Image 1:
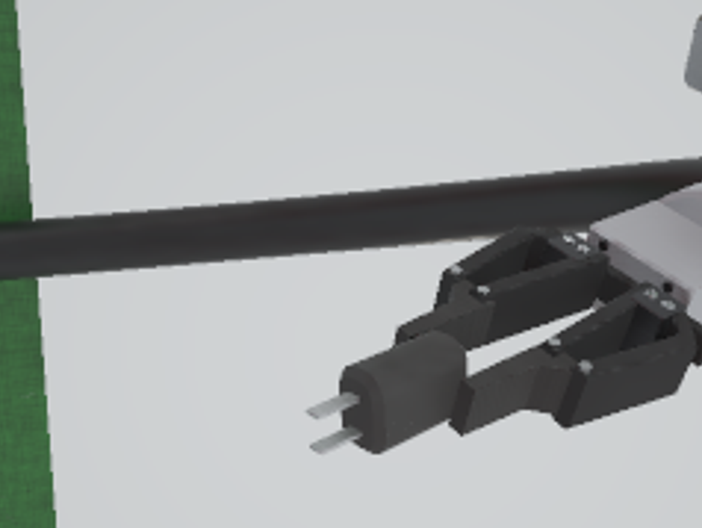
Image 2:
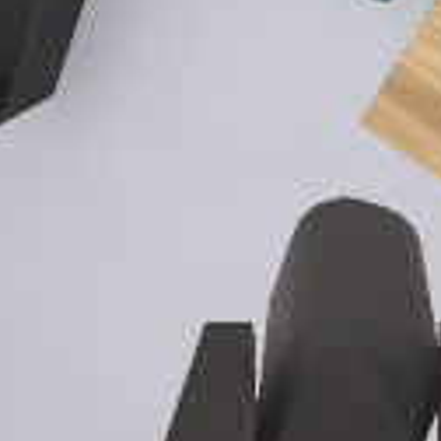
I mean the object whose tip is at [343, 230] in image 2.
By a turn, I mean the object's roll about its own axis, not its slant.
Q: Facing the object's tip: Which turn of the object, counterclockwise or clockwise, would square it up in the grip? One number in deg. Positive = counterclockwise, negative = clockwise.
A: -19
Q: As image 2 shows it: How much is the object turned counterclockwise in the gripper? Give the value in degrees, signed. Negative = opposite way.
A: -19
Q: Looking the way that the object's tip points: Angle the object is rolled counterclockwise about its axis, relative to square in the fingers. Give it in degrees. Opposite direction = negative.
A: -19
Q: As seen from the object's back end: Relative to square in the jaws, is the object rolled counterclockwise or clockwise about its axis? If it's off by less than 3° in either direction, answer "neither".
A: Clockwise
